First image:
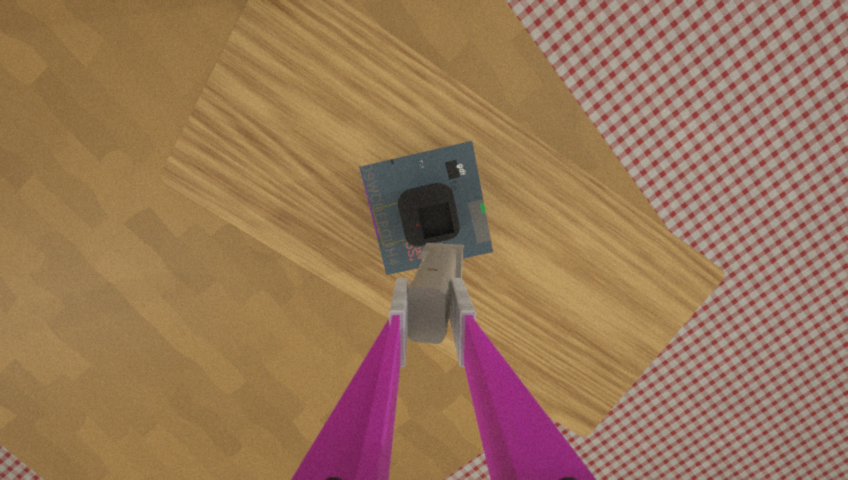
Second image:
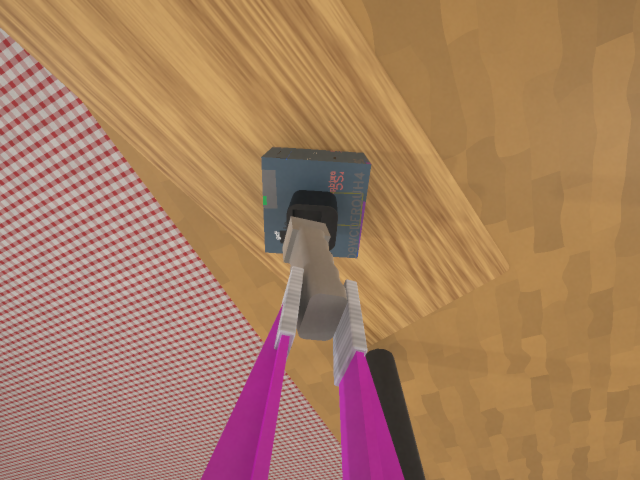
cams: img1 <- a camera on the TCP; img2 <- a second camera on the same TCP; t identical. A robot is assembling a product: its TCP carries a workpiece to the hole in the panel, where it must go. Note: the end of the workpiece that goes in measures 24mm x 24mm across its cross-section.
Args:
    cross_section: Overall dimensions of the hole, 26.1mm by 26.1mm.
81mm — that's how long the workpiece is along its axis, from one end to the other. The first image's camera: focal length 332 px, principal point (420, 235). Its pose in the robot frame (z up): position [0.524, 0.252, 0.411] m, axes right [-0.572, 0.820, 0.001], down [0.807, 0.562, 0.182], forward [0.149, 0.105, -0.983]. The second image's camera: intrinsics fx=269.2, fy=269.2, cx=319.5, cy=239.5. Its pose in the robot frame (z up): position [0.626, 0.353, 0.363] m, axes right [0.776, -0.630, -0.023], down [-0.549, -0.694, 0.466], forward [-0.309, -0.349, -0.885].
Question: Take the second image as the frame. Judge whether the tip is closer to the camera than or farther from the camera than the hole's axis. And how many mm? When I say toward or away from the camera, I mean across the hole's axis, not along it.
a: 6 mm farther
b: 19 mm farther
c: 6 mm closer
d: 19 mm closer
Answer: d
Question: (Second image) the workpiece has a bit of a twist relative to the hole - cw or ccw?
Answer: cw
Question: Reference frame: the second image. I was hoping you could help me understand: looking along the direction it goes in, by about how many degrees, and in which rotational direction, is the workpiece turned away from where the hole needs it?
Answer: 13° clockwise
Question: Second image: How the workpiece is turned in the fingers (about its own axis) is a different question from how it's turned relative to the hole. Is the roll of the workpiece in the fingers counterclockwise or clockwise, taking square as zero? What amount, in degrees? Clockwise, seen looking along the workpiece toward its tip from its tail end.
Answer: 1° clockwise
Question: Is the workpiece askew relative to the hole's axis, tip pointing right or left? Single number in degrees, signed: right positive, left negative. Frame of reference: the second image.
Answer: -10
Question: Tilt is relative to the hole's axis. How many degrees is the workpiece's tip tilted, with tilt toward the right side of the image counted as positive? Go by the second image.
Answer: -10°
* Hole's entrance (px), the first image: (436, 220)
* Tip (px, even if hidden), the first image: (444, 260)
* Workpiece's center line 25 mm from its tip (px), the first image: (440, 273)
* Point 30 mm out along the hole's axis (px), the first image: (438, 226)
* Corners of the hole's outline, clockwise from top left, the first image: (417, 208), (448, 202), (454, 232), (424, 239)
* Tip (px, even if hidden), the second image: (303, 234)
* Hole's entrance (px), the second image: (306, 223)
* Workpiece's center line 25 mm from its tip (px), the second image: (307, 253)
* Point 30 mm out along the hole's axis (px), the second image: (304, 238)
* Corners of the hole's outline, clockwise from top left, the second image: (292, 209), (321, 211), (319, 237), (292, 235)
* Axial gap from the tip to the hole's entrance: 60 mm
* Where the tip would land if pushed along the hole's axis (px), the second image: (308, 204)
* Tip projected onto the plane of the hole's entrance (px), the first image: (439, 242)
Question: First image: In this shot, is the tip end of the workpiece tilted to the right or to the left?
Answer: It's tilted to the right.
